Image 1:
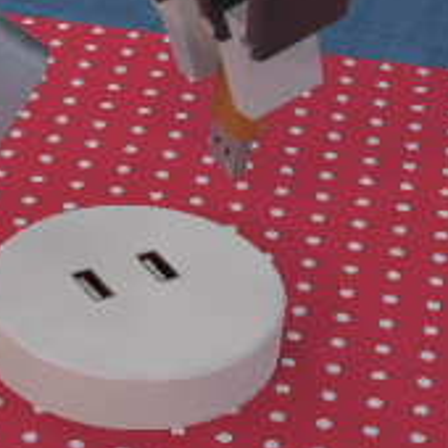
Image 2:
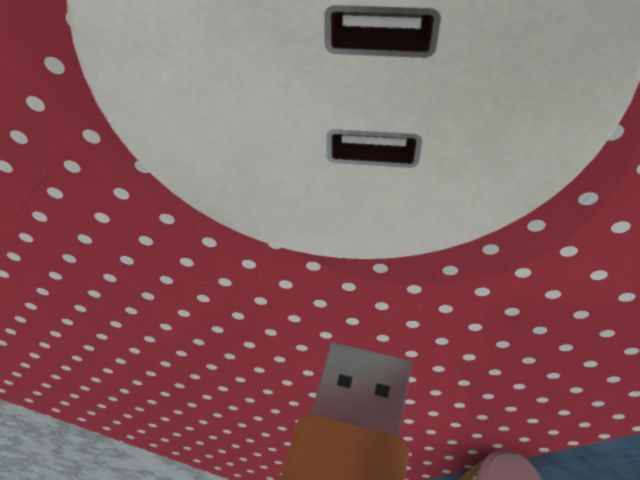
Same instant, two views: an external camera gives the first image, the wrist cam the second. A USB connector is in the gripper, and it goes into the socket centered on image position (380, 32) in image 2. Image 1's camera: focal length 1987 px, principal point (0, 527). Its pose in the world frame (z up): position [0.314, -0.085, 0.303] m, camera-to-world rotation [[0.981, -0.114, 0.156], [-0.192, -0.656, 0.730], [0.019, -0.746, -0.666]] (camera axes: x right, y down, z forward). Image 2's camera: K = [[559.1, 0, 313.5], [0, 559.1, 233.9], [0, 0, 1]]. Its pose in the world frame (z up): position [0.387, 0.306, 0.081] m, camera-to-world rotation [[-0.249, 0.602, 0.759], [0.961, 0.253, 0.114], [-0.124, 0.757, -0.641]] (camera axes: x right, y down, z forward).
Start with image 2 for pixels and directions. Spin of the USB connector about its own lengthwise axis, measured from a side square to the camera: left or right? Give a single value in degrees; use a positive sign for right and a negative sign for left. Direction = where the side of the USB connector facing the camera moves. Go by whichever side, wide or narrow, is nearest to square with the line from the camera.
-2
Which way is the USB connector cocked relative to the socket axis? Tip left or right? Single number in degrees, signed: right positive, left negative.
8
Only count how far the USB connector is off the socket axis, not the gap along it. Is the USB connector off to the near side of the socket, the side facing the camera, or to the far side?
far
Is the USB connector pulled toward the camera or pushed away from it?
pushed
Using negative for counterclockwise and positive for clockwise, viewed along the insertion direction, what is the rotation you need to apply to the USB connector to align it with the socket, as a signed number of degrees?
-2°
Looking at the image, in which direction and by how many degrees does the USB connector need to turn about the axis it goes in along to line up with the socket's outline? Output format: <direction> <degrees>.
counterclockwise 2
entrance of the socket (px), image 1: (92, 284)
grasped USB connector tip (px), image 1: (226, 162)
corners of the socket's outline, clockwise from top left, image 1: (72, 274), (89, 269), (113, 295), (96, 300)
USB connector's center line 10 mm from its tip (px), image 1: (233, 129)
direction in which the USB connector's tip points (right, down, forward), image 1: [-0.08, 0.66, 0.75]
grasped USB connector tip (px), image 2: (370, 357)
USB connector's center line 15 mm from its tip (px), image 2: (347, 457)
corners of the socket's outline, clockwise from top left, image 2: (330, 11), (434, 14), (429, 52), (331, 48)
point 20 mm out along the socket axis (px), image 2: (371, 135)
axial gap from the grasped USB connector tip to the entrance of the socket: 24 mm
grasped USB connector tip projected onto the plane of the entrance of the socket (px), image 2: (378, 232)
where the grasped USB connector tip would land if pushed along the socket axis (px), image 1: (217, 244)
